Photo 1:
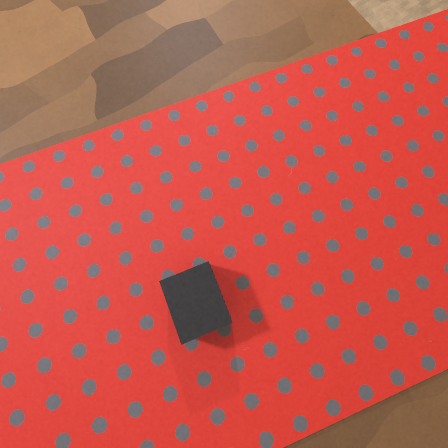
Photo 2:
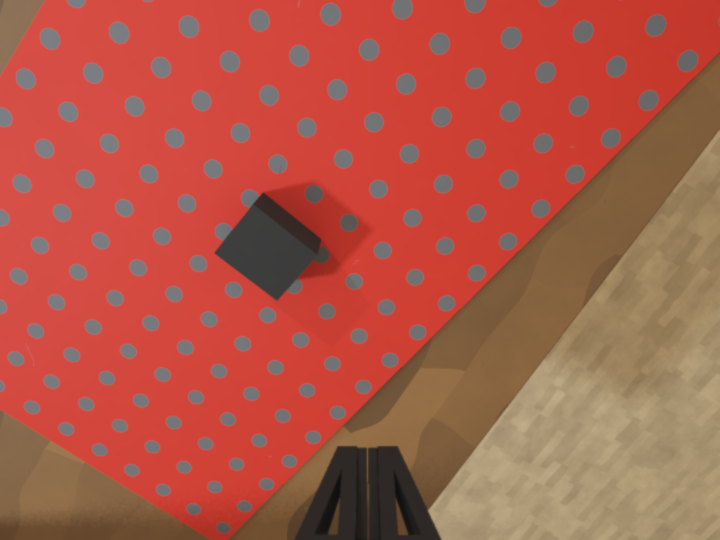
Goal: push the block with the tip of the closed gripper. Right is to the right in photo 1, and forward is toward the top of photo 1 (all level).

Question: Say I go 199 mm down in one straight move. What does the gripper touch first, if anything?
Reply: Nothing
